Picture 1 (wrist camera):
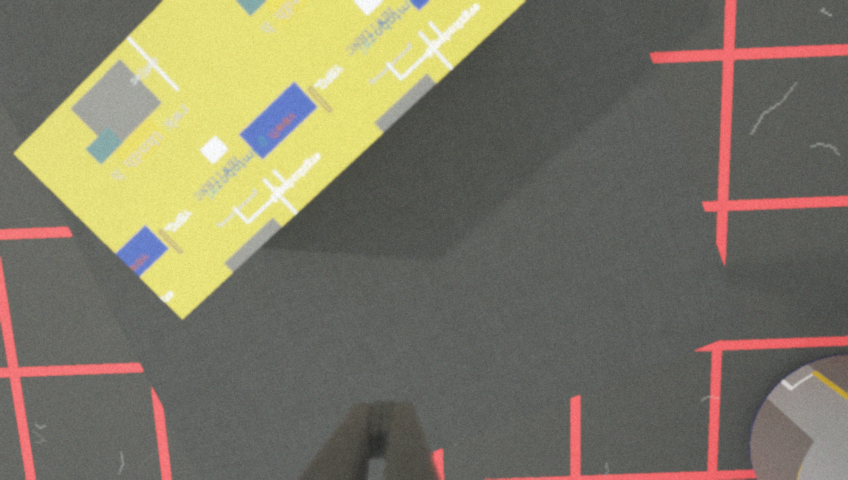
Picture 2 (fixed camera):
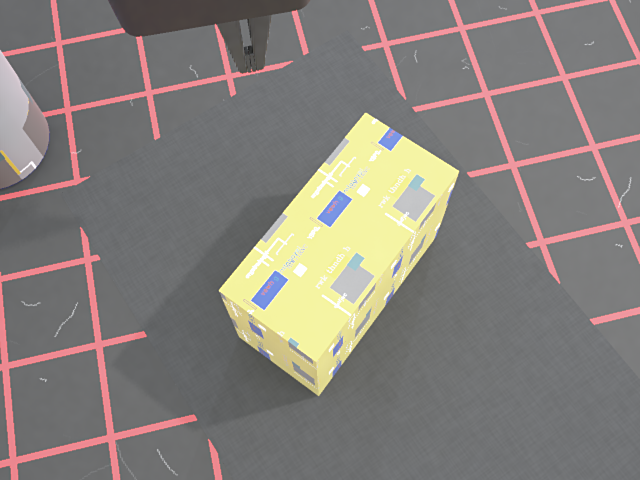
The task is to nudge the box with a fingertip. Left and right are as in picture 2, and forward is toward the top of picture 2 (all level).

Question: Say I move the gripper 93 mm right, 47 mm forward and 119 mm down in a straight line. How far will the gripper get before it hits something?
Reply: All the way
